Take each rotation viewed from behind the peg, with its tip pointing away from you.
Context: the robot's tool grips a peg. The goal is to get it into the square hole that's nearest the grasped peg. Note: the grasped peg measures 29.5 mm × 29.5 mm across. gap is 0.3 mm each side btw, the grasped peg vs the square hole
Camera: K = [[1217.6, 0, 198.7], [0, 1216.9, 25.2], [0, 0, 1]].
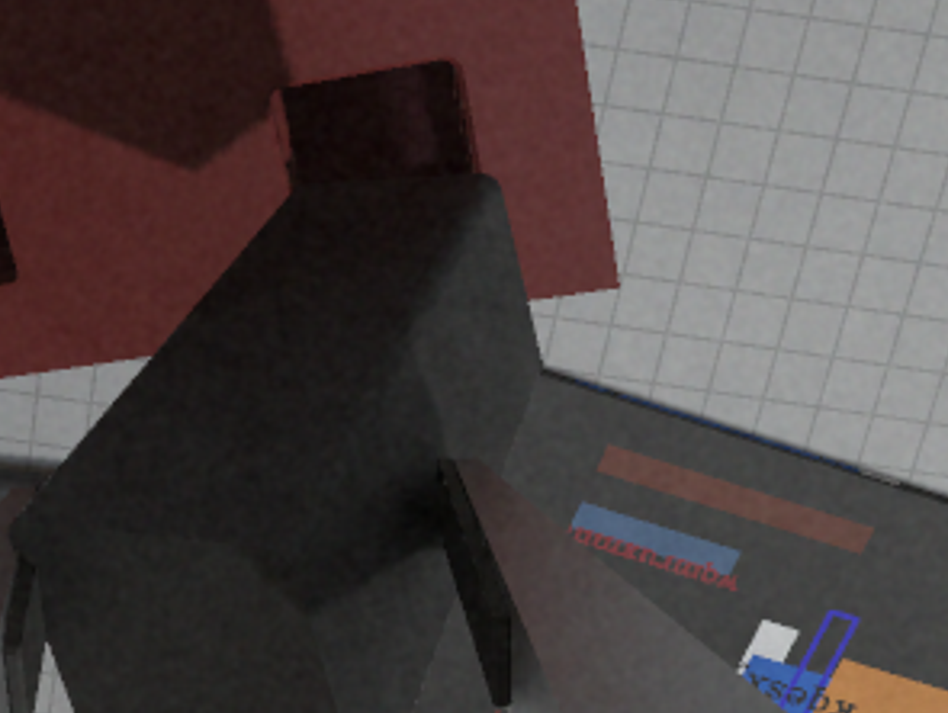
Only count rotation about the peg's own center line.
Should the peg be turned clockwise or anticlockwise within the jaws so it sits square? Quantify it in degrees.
13° clockwise
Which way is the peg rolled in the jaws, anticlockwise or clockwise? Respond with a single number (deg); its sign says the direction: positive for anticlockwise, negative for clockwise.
+13
